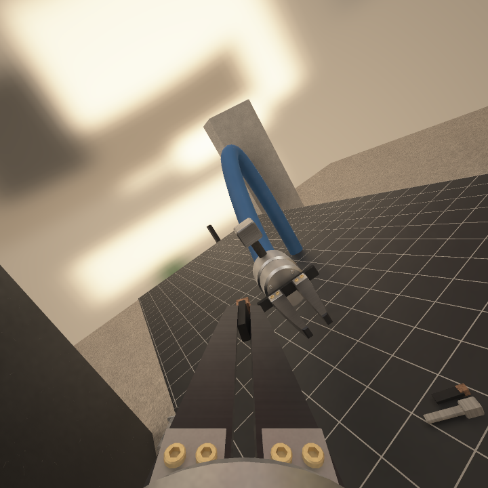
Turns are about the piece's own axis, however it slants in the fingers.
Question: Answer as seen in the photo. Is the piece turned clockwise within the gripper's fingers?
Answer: no

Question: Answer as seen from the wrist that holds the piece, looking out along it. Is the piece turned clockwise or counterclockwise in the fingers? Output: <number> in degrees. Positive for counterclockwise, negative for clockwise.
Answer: 17

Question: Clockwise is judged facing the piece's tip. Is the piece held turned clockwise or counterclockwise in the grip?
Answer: clockwise
